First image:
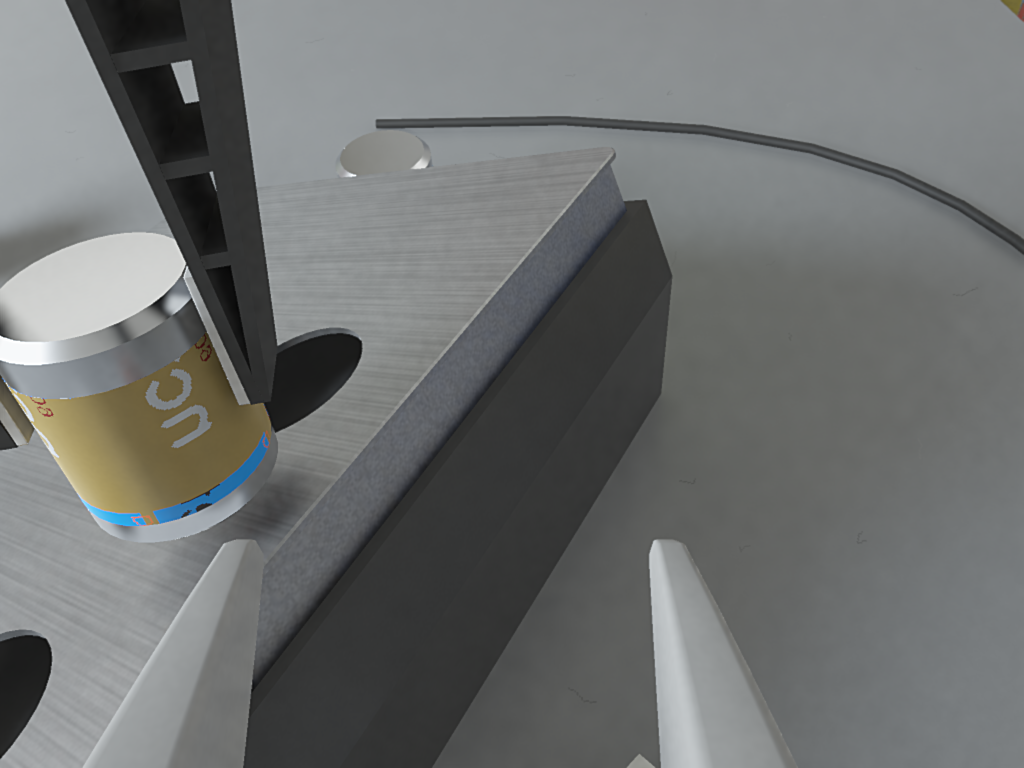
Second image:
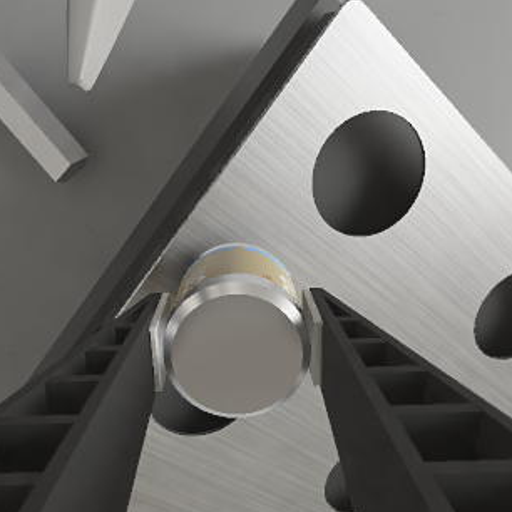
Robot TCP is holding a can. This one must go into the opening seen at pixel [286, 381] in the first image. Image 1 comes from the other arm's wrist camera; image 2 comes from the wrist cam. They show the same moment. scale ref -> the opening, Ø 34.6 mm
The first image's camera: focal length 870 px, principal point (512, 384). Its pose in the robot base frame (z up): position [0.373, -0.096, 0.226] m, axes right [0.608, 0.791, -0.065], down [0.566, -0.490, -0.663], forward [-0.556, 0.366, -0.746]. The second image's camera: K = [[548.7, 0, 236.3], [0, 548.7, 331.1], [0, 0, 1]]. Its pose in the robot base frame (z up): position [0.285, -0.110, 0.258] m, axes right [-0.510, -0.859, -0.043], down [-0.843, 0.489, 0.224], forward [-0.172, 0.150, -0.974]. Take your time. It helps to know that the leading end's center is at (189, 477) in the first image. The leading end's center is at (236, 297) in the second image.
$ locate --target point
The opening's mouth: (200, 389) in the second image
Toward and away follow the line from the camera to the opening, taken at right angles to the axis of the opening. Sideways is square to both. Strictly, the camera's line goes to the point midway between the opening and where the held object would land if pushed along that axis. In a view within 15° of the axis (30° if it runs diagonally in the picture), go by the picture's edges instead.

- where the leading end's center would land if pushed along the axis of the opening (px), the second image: (230, 287)
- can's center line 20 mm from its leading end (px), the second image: (236, 323)
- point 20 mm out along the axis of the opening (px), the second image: (214, 427)
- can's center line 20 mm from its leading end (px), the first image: (143, 388)
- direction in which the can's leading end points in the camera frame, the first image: [0.12, 0.76, 0.64]

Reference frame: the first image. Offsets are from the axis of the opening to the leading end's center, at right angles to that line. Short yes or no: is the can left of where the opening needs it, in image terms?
Yes

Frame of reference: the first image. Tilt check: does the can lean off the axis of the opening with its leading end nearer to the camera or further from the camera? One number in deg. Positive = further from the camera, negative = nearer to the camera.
11

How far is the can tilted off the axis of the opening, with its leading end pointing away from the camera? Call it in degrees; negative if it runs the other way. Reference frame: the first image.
11
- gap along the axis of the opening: 7 mm

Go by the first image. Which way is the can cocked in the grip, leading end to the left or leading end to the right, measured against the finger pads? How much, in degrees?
0°

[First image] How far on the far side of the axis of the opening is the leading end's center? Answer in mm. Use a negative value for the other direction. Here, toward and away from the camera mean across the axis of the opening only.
-24

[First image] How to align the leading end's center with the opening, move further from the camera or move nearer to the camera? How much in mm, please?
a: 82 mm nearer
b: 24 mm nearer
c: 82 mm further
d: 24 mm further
d
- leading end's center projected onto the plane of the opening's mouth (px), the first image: (215, 506)

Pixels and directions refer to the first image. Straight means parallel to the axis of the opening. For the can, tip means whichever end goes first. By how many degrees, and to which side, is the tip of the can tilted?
11° to the left

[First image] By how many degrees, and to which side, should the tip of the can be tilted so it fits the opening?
11° to the right
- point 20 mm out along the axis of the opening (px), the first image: (231, 303)
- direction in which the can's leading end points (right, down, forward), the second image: [0.00, -0.37, 0.93]
